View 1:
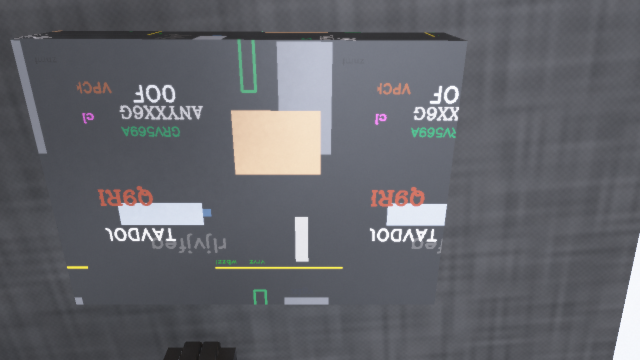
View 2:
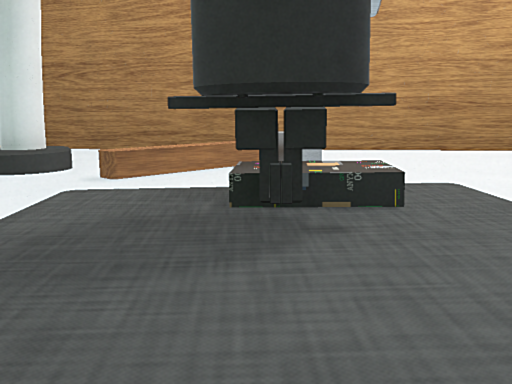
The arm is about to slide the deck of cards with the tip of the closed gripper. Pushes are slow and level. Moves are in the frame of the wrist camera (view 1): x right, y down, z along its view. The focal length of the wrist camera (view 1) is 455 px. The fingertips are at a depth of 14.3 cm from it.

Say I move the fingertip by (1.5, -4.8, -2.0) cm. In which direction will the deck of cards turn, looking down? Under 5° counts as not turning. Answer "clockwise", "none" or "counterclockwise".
none
